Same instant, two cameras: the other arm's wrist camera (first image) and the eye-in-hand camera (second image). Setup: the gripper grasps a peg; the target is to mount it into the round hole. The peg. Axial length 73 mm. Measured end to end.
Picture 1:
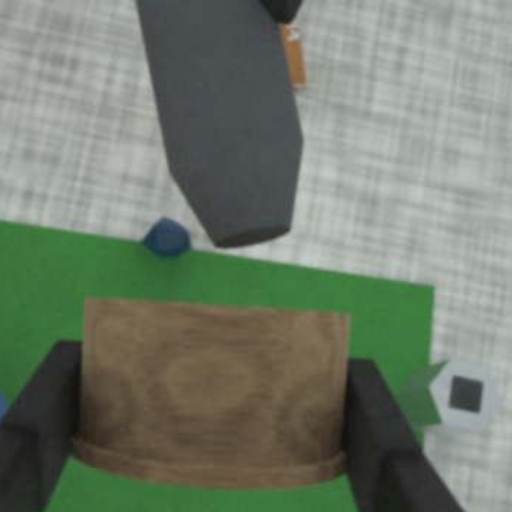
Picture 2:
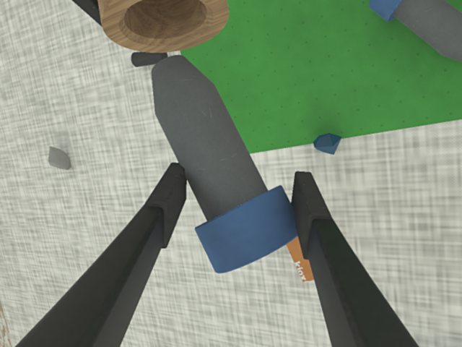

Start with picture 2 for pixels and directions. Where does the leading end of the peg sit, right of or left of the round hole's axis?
left
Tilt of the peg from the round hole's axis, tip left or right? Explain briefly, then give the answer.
Tip at (168, 66)
50 mm back along its center line: (229, 190)
If it were straight, that would be at (191, 202)
The difference has a component of 39.8 px right
At about 2.87 px/mm, that's 39.8 / 2.87 = 13.9 mm
Its tail end leans asin(13.9 / 50) = 16° that way, so its tip points left
Answer: left
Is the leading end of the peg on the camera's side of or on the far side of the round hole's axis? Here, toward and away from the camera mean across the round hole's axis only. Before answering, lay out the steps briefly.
Picture 2: tip at (168, 66), round hole at (167, 23)
Picture 1: tip at (252, 238), round hole at (217, 305)
Let g be the gap along the axis, d the offset away from picture 2's camera, and s the offset to the right in picture 2
s ≈ -2.2 mm
In picture 2 it looks 14.0 mm out along the axis: 0.87 g + 0.49 d = 14.0
In picture 1 it looks 12.0 mm out along the axis: 1.0 g - 0.01 d = 12.0
Solving: g = 12.1 mm, d = 7.1 mm
Answer: far side
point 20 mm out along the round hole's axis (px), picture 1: (224, 184)
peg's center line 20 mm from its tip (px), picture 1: (229, 126)
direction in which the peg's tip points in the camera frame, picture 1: [0.19, 0.98, -0.07]
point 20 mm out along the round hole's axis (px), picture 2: (176, 78)
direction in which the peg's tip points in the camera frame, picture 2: [-0.44, -0.89, 0.08]
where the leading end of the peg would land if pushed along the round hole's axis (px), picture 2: (163, 34)
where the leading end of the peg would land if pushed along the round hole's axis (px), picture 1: (247, 307)
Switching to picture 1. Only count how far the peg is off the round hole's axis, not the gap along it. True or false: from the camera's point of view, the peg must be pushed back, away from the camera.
False
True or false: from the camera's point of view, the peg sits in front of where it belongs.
False
